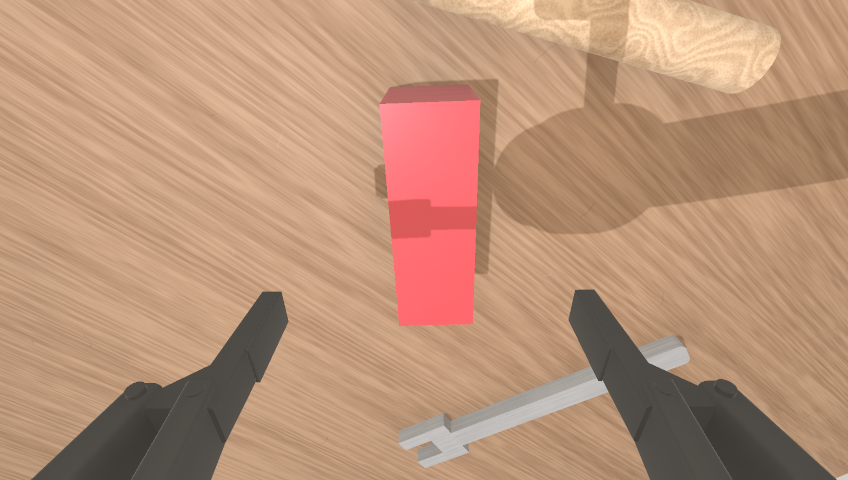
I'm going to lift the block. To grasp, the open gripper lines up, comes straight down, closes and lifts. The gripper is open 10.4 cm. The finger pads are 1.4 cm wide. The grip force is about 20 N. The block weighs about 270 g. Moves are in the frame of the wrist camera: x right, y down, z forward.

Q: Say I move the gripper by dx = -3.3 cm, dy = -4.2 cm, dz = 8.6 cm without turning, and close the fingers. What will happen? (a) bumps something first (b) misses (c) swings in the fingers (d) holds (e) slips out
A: a
